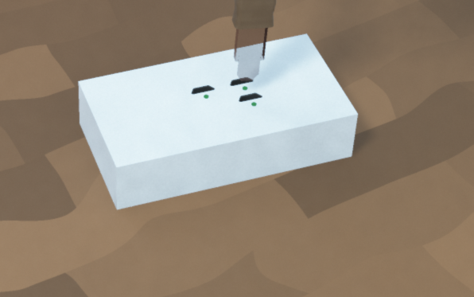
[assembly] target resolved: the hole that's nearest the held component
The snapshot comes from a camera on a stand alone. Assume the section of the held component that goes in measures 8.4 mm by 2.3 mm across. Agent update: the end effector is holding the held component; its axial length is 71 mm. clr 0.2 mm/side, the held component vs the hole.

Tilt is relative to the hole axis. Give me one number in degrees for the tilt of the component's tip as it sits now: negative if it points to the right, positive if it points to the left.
+1.5°
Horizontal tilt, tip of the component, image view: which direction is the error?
Left
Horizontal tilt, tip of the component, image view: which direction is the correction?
Right
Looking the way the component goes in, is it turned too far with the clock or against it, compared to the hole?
With it
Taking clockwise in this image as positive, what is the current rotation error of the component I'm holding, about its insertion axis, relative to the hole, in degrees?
+8.9°
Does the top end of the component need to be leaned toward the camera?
Yes
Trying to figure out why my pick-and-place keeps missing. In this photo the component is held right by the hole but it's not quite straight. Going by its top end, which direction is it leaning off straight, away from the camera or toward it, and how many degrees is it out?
Away from the camera, 5.1°
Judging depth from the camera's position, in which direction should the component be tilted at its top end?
Toward the camera's position
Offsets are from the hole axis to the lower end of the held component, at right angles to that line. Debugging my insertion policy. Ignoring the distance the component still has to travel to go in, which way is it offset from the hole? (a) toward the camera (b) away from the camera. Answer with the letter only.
b
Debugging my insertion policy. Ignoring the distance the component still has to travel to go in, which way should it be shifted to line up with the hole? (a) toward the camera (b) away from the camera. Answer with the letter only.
a
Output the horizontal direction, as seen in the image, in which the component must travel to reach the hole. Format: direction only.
right
